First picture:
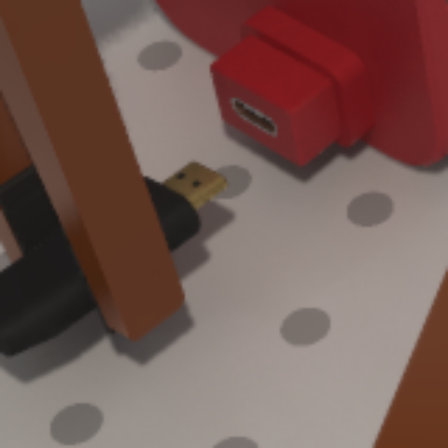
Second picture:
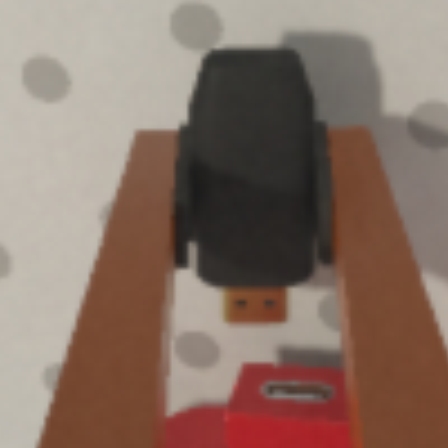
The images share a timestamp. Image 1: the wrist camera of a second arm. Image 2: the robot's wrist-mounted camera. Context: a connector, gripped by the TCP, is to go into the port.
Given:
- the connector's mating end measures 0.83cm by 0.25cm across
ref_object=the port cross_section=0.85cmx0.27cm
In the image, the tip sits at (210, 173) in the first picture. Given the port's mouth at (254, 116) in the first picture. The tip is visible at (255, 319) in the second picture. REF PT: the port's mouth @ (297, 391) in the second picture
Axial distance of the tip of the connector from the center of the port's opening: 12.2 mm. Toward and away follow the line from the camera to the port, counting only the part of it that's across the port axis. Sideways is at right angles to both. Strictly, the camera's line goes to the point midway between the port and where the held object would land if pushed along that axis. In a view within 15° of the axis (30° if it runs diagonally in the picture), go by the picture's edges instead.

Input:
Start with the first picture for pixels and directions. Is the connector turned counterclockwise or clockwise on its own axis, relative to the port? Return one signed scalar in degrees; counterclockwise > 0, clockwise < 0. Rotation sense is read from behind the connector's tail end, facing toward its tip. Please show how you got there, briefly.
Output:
Across its tip, its midline runs from (207, 166) to (213, 180)
Matched to the port, that would run from (209, 167) to (212, 179)
So it's rolled about 13° counterclockwise
Answer: 13
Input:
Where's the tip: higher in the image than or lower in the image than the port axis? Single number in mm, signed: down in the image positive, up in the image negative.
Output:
2.5
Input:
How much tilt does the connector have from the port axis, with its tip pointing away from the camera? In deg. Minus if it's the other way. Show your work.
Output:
Tip at (210, 173)
30 mm back along its center line: (30, 302)
If it were straight, that would be at (37, 308)
The difference has a component of 2.6 px away from the camera
At about 2.5 px/mm, that's 2.6 / 2.5 = 1.0 mm
Its tail end leans asin(1.0 / 30) = 2° that way, so its tip points towards the camera
Answer: -2
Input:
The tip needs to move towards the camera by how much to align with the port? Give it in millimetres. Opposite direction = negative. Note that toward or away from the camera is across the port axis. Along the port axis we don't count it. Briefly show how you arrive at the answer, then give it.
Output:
The first picture: tip at (210, 173), port at (254, 116)
The second picture: tip at (255, 319), port at (297, 391)
Let g be the gap along the axis, d the offset away from the first picture's camera, and s the offset downward in the first picture
s ≈ 2.5 mm
In the first picture it looks 9.4 mm out along the axis: 0.91 g + 0.42 d = 9.4
In the second picture it looks -4.7 mm across the axis (right is positive): 0.82 d - 0.58 s = -4.7
Solving: g = 12.2 mm, d = -4.0 mm
Answer: -4.0
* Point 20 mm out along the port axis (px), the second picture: (289, 264)
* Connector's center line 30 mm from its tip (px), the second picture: (252, 109)
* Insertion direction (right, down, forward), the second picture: [0.06, 0.94, 0.34]
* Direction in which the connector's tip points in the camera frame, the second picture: [0.01, 0.94, 0.35]
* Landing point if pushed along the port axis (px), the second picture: (261, 394)
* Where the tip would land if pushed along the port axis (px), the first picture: (275, 123)
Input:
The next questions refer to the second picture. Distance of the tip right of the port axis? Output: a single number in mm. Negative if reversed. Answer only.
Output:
-4.7
